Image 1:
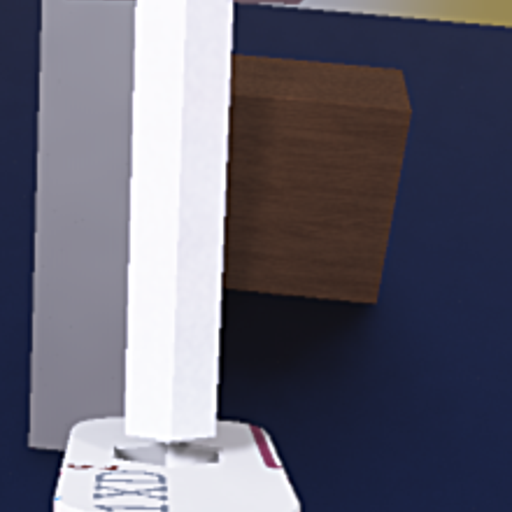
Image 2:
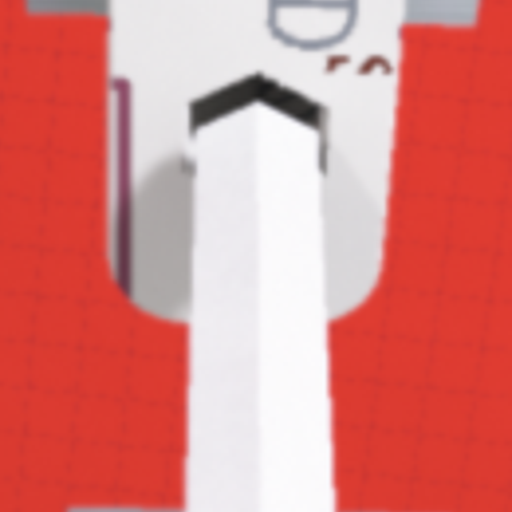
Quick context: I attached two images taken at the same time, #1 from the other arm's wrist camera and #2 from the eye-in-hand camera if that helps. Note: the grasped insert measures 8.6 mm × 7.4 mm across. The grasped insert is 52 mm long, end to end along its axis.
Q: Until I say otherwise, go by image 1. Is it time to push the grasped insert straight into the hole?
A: Yes. It's lined up and straight, so guide it straight in.
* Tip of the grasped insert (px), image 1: (169, 433)
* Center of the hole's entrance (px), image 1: (168, 453)
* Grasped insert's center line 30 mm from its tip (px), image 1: (181, 63)
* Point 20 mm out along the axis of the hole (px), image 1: (176, 212)
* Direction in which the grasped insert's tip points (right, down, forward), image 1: [-0.03, 0.98, 0.22]
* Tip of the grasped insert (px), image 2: (255, 156)
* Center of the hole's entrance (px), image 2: (255, 140)
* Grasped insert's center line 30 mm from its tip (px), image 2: (257, 488)
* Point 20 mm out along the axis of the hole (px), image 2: (256, 344)
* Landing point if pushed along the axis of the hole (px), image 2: (255, 140)
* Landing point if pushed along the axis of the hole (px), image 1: (168, 453)
